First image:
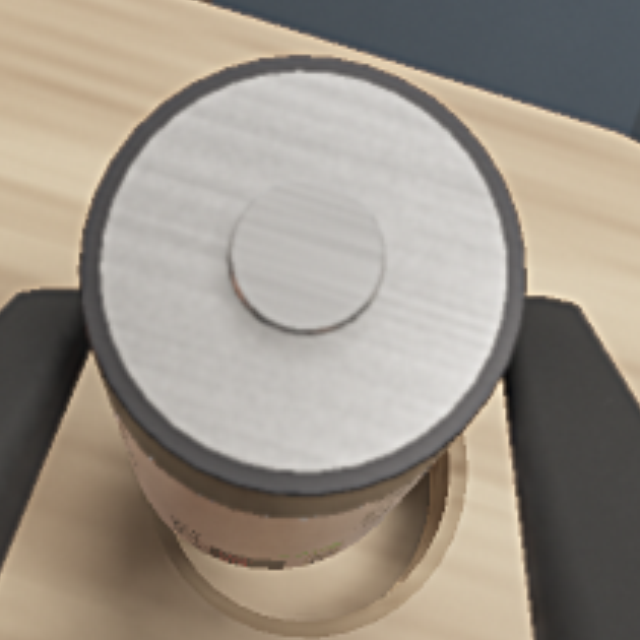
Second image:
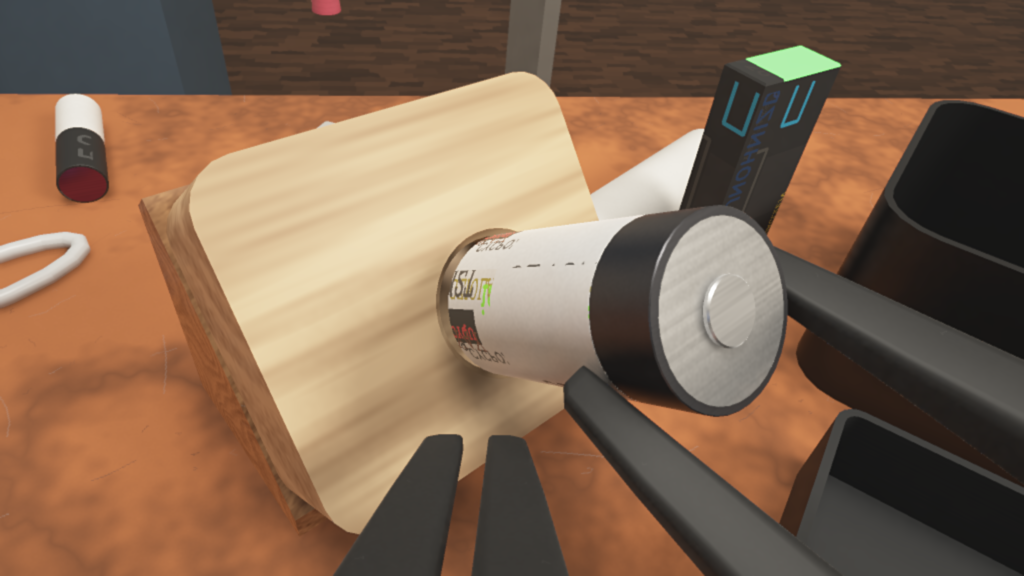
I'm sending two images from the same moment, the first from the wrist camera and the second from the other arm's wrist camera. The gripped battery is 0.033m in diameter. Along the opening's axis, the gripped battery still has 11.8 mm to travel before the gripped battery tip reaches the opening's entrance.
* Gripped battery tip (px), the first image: [275, 410]
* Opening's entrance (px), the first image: [308, 460]
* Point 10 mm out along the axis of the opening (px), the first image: [316, 444]
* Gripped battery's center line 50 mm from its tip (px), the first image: [298, 296]
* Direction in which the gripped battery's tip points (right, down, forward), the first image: [-0.10, 0.45, 0.89]
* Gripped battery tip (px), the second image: [510, 304]
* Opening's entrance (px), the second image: [503, 302]
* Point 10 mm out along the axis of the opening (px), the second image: [526, 301]
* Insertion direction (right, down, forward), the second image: [-0.56, 0.05, 0.83]
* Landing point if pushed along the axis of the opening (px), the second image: [483, 305]
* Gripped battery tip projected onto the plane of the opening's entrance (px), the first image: [268, 431]
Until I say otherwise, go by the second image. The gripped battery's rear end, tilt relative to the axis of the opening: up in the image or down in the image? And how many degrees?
Down, 2 degrees
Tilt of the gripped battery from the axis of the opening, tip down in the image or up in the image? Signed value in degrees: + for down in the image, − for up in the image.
-2
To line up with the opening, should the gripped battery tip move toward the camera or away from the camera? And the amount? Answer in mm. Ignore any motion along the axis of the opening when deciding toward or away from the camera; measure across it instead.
Away, 5.8 mm
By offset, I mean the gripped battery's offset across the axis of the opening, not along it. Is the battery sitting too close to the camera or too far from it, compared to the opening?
Too close
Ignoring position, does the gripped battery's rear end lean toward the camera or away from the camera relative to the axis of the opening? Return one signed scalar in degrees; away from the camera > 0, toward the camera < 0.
0
